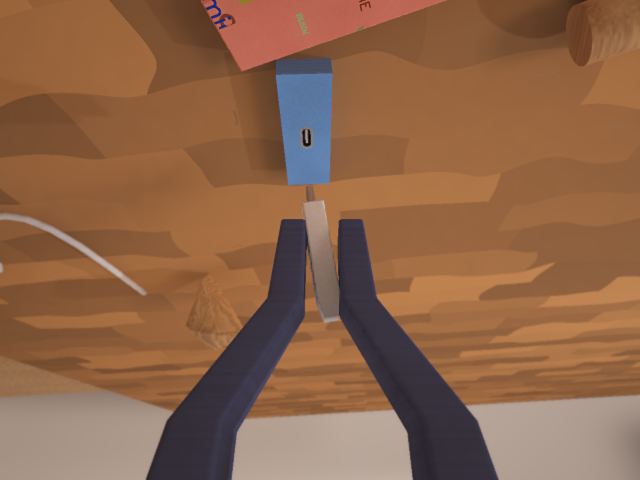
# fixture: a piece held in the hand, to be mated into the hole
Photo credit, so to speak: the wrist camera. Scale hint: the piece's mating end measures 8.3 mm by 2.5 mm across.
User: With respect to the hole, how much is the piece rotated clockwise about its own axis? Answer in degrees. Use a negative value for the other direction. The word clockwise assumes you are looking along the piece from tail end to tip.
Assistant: 0
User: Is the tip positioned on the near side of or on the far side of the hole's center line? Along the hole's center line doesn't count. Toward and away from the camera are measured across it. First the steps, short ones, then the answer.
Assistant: Tip at (309, 191), hole at (306, 138)
Gap along the axis ≈ 26.0 mm
Pushed straight in, it lands at (307, 136)
Its miss has a component of 1.5 px to the near side
Scale that way ≈ 2.01 px/mm
Offset = 1.5 / 2.01 = 0.7 mm
Answer: Near side
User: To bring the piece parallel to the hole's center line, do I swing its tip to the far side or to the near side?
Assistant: Far side
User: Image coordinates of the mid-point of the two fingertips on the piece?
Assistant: (322, 233)
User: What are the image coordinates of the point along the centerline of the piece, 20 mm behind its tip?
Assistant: (318, 246)
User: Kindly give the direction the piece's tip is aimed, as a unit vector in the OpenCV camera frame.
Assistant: [-0.16, -0.91, 0.37]
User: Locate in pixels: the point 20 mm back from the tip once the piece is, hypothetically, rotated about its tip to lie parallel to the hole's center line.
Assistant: (311, 242)
